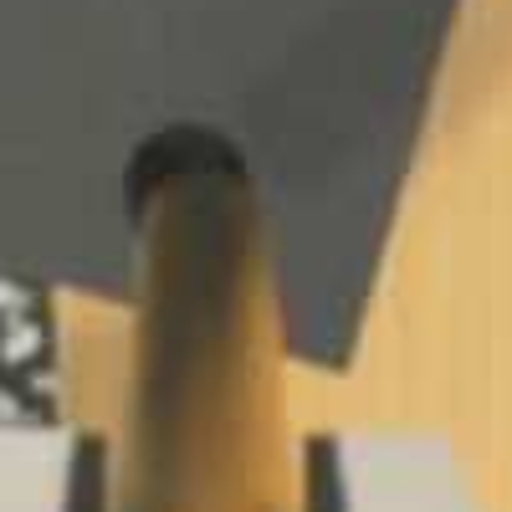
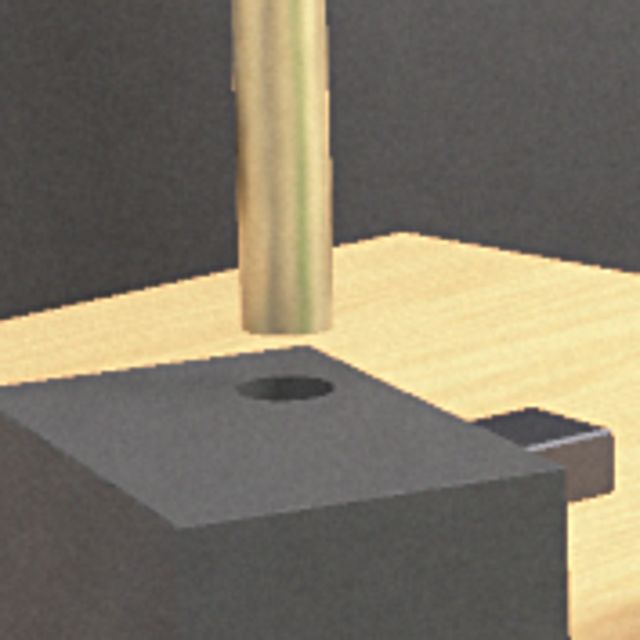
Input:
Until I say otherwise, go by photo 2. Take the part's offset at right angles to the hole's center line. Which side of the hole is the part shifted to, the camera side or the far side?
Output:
The far side, 2.9 mm.

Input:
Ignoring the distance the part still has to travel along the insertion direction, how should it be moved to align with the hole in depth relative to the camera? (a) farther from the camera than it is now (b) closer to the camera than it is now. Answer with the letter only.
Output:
b

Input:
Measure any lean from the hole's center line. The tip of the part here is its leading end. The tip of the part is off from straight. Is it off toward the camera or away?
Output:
toward

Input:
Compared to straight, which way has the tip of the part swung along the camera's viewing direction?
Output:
Toward the camera
